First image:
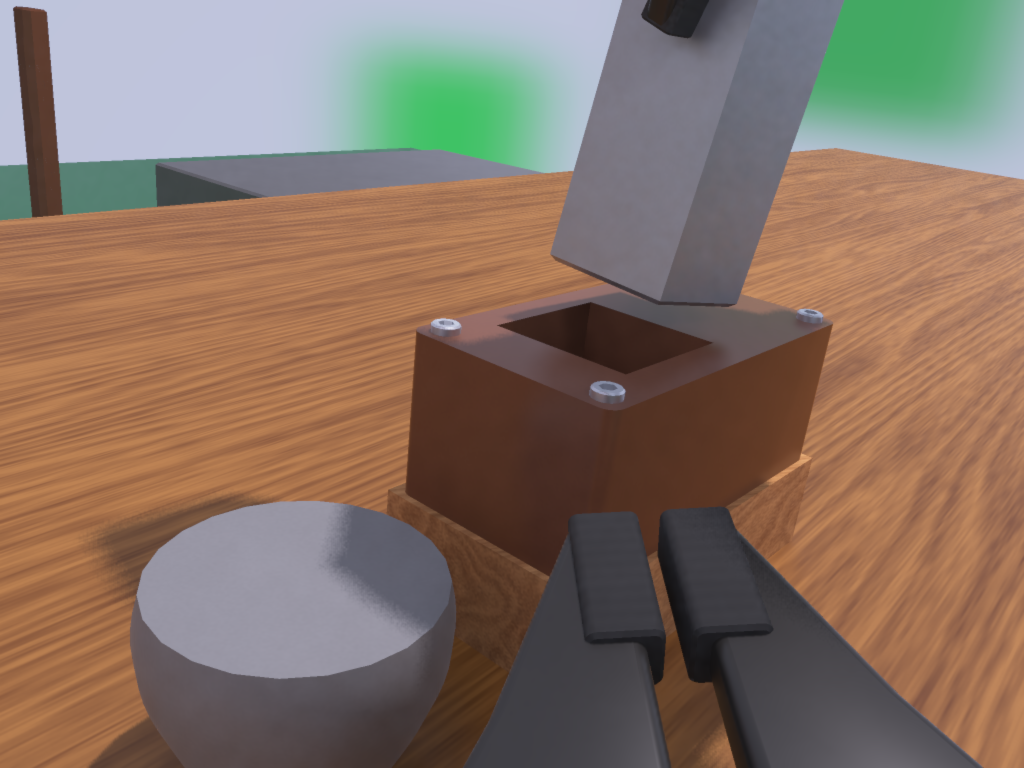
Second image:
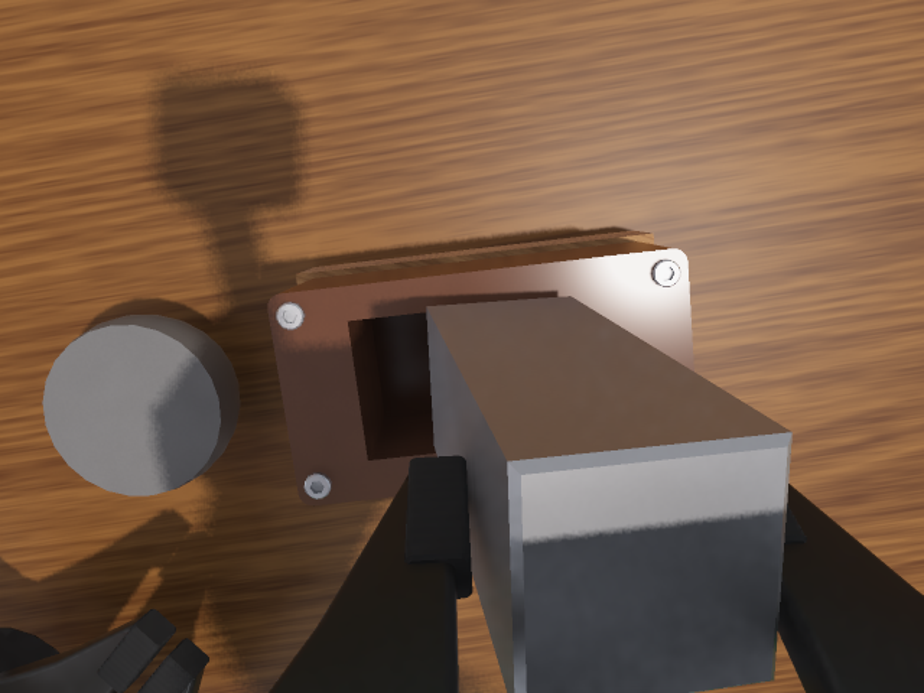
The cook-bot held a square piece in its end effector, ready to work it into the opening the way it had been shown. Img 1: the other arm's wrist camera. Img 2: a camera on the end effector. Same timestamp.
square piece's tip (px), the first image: x=642, y=284
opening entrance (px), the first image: x=606, y=334
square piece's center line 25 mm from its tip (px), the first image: x=675, y=181
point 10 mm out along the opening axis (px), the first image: x=612, y=291
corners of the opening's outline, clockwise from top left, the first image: x=496, y=325, x=590, y=302, x=713, y=342, x=625, y=374
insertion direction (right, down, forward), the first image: [-0.10, 0.92, 0.37]
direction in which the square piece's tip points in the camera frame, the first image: [-0.26, 0.92, 0.30]
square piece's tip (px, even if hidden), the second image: x=500, y=370
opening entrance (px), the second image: x=429, y=384
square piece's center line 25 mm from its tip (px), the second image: x=525, y=404
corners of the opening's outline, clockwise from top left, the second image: x=347, y=321, x=493, y=304, x=509, y=445, x=367, y=460
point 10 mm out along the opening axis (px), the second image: x=427, y=394
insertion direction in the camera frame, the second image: [0.00, -0.18, 0.98]
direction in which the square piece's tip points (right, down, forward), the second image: [-0.16, -0.24, 0.96]
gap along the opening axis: 8.5 mm
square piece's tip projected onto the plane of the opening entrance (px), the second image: x=499, y=362
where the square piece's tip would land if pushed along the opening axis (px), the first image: x=637, y=317
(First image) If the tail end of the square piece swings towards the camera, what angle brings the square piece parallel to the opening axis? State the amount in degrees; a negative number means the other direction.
4.9
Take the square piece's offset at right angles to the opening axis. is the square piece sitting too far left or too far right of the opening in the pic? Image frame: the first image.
too far right
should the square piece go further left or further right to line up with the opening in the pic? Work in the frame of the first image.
further left
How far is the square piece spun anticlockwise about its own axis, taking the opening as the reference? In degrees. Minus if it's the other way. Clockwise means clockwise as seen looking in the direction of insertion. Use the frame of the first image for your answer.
-3.9
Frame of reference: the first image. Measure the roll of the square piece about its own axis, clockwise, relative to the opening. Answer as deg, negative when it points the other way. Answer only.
3.9
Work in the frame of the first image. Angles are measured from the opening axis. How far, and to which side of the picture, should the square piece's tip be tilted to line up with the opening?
8.4° to the right
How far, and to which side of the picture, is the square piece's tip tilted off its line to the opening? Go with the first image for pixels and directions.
8.4° to the left
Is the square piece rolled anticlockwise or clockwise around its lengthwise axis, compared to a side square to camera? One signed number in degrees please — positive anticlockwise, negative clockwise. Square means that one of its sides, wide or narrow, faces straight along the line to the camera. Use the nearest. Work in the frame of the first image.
-33.6
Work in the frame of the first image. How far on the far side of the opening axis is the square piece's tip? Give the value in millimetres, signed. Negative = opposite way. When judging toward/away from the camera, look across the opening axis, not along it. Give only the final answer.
16.7
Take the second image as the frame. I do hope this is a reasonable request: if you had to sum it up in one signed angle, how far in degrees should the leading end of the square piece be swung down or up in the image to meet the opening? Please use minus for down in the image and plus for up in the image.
-3.5°
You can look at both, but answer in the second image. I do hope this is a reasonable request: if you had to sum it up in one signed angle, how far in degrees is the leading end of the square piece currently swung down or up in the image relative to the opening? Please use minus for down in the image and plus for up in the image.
+3.5°
